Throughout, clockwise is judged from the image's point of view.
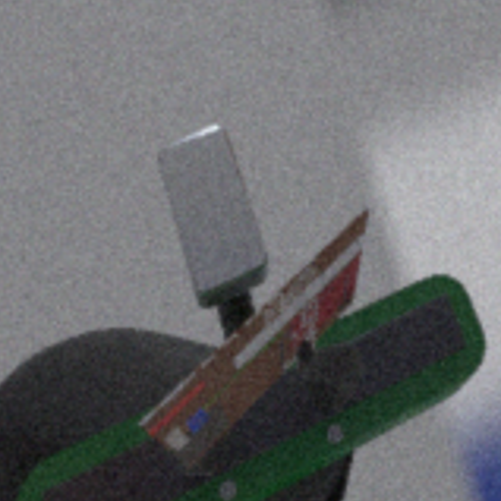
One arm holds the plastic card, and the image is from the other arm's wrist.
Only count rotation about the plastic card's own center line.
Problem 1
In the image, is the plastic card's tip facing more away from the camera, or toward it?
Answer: Toward

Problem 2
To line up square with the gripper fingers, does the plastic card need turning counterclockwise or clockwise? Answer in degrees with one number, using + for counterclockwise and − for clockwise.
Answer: -19.8
